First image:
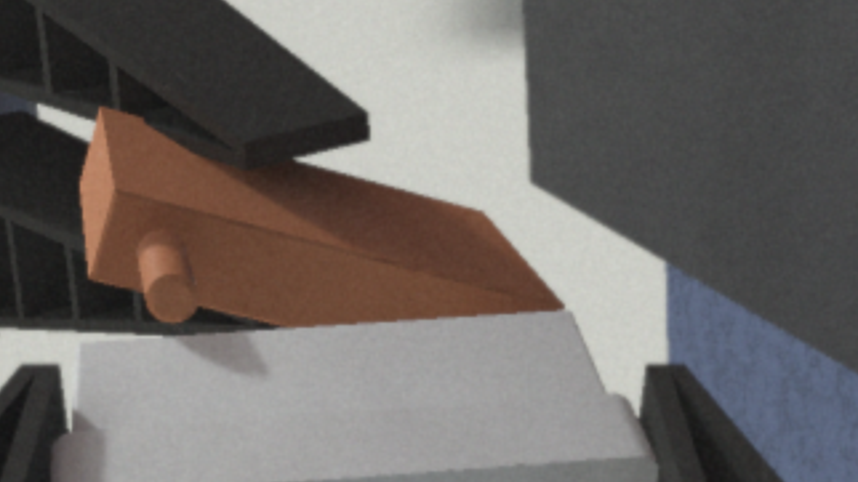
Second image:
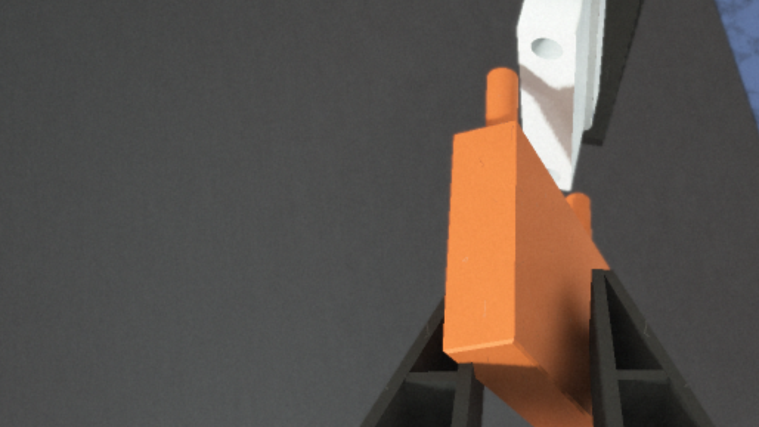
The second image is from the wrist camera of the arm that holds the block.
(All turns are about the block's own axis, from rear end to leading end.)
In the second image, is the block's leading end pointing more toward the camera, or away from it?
away
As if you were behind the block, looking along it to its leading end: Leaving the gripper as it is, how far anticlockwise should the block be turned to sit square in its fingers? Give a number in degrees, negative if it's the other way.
-21
